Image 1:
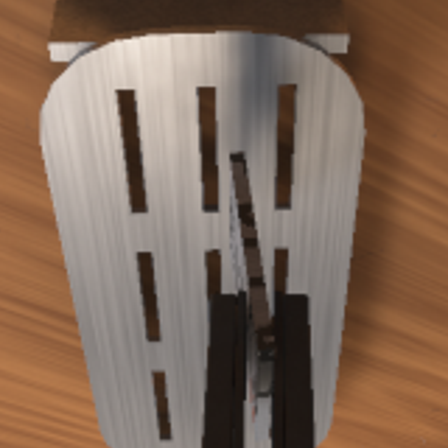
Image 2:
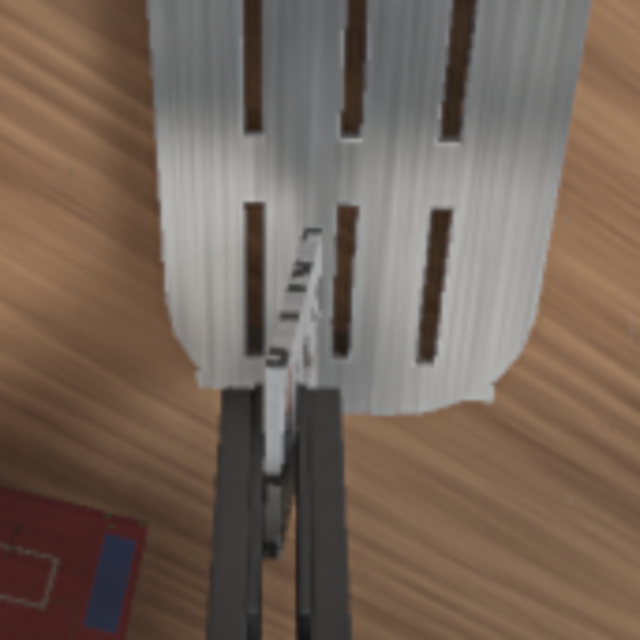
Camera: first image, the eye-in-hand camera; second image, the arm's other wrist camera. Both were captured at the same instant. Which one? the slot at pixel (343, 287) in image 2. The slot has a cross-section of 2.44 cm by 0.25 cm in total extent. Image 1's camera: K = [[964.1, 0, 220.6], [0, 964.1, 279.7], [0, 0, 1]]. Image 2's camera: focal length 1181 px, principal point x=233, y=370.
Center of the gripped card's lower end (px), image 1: x=236, y=207
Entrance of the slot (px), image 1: x=209, y=153
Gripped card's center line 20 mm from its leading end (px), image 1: x=253, y=320
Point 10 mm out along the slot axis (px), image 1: x=210, y=198
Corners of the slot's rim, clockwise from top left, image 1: x=197, y=88, x=215, y=87, x=219, y=211, x=203, y=212
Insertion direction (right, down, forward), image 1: [-0.02, -0.74, 0.67]
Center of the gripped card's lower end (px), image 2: x=310, y=315
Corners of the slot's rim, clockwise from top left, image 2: x=337, y=205, x=357, y=206, x=348, y=362, x=330, y=361
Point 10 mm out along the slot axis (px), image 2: x=341, y=333
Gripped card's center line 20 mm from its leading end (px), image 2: x=289, y=403
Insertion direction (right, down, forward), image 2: [0.09, -0.62, 0.78]
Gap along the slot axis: 10 mm
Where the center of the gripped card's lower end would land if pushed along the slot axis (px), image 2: x=313, y=272
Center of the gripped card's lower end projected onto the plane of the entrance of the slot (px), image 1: x=234, y=164
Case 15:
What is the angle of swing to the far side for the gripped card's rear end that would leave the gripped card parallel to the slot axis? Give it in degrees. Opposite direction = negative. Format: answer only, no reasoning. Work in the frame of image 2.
+7
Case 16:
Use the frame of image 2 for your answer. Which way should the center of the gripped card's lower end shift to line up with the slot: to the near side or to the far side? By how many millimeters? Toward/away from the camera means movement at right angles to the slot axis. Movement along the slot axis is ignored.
2 mm to the far side
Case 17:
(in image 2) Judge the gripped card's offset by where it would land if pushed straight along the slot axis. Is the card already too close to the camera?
Yes
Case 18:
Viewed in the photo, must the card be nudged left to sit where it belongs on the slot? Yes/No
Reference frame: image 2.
No
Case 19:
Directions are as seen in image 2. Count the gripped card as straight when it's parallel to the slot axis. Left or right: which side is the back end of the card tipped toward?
Left
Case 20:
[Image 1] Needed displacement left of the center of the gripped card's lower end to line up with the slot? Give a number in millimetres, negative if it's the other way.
+4
